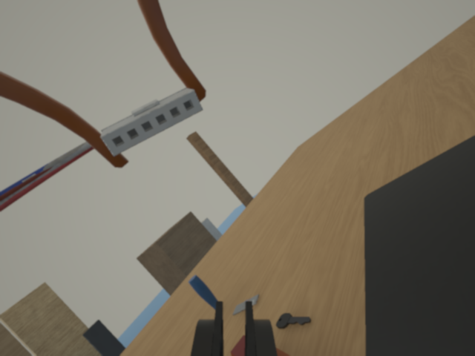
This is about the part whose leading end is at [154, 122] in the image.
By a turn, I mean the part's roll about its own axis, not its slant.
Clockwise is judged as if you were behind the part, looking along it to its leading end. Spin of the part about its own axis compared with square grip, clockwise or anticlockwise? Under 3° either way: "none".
anticlockwise
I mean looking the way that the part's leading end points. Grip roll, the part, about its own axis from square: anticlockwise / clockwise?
anticlockwise
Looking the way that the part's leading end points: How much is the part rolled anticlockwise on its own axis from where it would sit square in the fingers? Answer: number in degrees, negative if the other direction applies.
+12
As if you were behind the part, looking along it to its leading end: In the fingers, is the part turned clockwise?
no
